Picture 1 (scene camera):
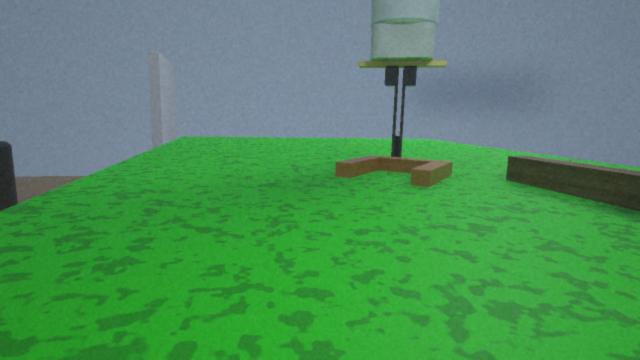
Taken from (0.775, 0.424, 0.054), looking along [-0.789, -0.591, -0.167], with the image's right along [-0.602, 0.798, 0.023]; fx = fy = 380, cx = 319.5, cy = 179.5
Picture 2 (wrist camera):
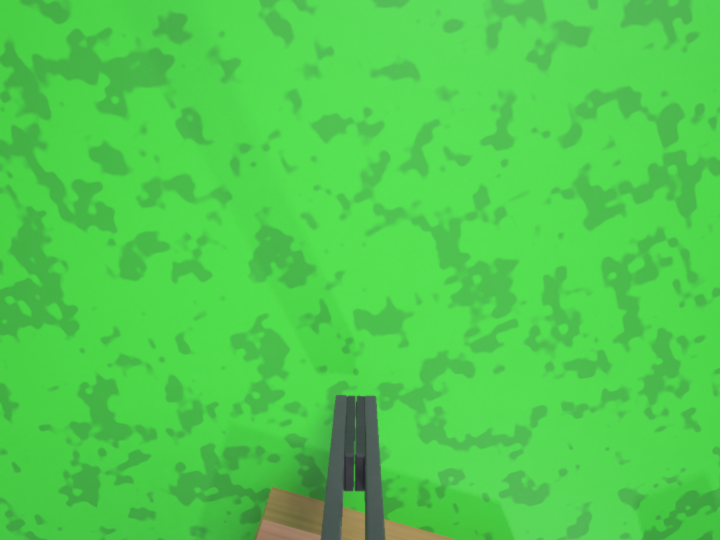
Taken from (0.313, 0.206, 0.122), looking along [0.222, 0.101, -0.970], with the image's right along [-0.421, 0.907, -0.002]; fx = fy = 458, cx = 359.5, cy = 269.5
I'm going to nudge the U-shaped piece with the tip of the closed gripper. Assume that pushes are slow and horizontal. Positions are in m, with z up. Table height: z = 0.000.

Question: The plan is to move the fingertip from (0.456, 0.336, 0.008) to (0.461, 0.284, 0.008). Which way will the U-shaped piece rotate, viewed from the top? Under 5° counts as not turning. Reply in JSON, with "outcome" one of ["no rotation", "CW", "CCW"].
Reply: {"outcome": "CW"}

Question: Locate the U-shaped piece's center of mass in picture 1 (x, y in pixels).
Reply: (398, 167)
